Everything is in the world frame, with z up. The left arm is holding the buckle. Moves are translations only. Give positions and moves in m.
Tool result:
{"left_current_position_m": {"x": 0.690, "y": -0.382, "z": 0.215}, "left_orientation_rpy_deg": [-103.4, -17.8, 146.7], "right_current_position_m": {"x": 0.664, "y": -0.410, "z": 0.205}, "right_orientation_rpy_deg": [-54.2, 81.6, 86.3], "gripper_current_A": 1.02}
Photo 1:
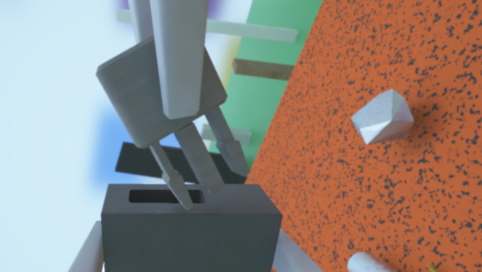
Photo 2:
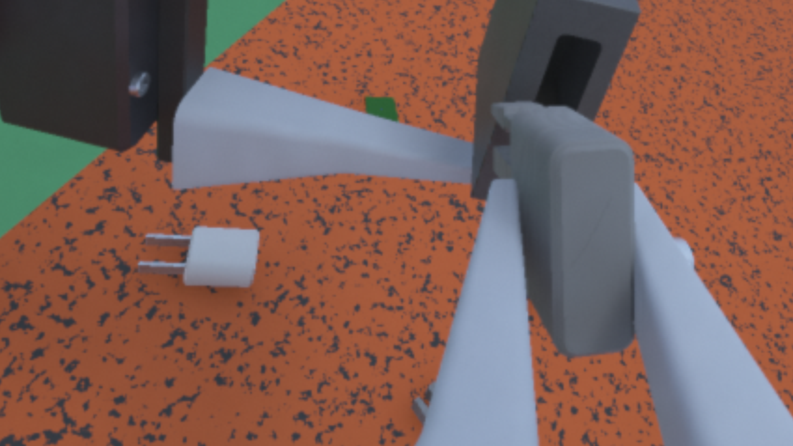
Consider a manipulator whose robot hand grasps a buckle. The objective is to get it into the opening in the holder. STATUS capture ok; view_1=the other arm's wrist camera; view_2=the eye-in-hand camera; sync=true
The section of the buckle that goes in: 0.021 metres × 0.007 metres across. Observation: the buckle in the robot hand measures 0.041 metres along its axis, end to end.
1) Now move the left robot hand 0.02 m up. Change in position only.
{"x": 0.000, "y": 0.000, "z": 0.020}
